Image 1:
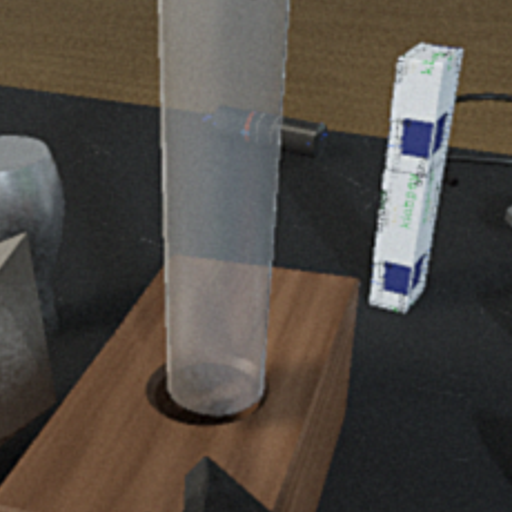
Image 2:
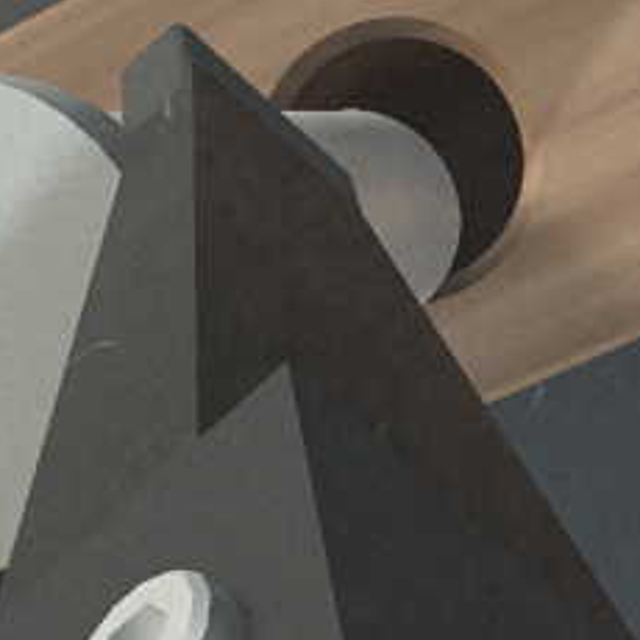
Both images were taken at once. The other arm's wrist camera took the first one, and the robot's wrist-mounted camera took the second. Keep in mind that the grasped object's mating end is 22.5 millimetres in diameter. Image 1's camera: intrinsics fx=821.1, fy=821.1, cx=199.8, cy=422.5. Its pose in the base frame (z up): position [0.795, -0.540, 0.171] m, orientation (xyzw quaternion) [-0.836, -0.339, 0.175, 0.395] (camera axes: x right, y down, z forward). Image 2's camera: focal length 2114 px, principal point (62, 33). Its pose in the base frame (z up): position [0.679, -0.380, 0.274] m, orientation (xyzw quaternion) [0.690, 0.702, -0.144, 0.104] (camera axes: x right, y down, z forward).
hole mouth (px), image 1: (207, 387)
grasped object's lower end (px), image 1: (215, 388)
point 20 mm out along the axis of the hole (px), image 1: (205, 317)
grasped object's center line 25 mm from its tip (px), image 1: (217, 295)
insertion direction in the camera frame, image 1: [0.02, 0.78, 0.63]
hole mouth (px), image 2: (394, 160)
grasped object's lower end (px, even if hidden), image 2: (352, 218)
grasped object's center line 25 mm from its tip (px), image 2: (298, 231)
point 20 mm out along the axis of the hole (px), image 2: (353, 160)
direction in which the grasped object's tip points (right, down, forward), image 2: [0.33, 0.03, 0.94]
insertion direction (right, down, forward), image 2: [0.35, 0.06, 0.94]
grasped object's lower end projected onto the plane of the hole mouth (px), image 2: (362, 217)
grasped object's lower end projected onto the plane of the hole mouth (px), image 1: (215, 403)
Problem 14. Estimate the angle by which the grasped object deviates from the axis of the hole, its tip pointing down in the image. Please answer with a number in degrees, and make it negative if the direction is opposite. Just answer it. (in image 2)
-1
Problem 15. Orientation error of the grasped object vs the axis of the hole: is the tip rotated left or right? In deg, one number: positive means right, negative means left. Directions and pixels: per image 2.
-1
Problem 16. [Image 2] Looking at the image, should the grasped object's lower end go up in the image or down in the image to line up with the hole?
up
